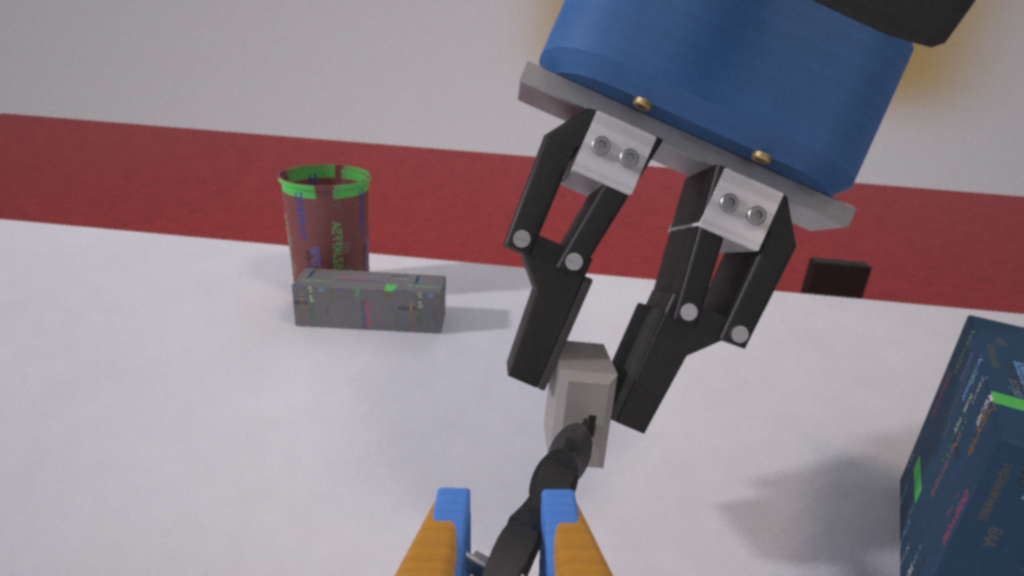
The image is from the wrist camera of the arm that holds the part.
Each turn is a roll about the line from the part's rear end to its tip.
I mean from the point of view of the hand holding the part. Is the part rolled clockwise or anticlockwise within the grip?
Clockwise
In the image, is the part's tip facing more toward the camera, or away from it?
Away
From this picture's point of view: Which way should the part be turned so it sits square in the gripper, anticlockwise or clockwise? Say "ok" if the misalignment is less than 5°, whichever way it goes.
Anticlockwise
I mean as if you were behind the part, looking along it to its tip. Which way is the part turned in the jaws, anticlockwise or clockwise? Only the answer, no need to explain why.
Clockwise
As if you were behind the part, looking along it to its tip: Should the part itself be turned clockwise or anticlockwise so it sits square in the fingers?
Anticlockwise
